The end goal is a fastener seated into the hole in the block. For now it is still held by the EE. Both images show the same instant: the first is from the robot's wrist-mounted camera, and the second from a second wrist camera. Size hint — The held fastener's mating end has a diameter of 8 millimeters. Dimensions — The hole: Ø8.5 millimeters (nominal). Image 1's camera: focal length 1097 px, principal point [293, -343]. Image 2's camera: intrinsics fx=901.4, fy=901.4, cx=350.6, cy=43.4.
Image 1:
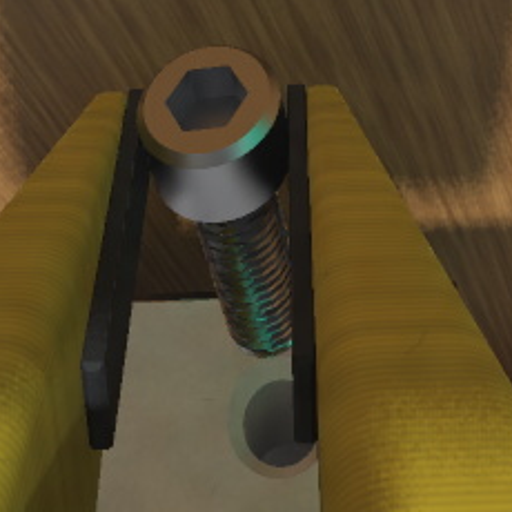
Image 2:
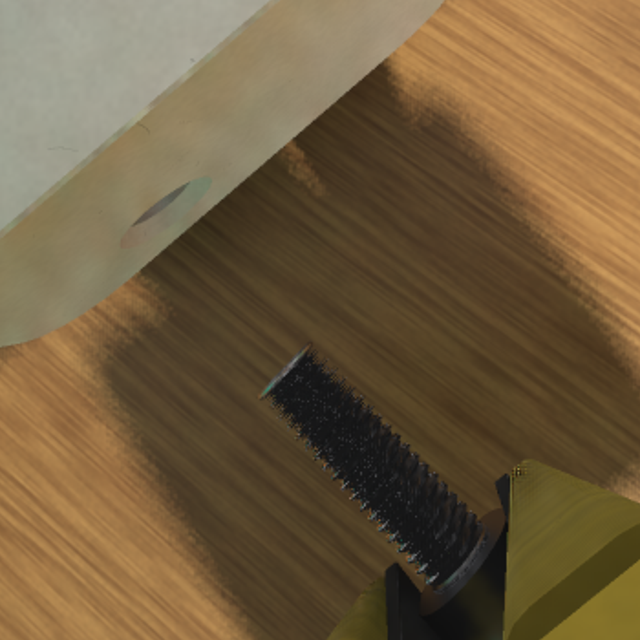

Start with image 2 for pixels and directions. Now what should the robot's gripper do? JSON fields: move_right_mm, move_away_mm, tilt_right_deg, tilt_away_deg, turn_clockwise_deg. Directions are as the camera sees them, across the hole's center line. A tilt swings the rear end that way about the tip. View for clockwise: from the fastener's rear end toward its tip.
{"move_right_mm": 0.0, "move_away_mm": -0.1, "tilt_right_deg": -6, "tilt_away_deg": -3, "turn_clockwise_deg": 0}
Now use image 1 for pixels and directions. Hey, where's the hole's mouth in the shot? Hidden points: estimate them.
[280, 415]
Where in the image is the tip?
[267, 318]
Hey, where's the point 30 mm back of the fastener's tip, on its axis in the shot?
[211, 117]
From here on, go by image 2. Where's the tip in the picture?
[283, 367]
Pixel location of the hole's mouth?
[167, 212]
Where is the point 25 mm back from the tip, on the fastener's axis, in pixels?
[463, 561]
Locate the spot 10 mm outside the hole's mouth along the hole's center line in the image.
[222, 286]
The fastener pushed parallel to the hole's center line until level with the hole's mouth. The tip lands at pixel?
[167, 212]
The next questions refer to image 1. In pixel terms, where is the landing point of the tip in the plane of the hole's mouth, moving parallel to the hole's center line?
[280, 414]
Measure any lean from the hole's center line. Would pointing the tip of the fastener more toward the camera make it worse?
Yes
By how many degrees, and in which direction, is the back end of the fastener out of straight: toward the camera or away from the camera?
5°, away from the camera
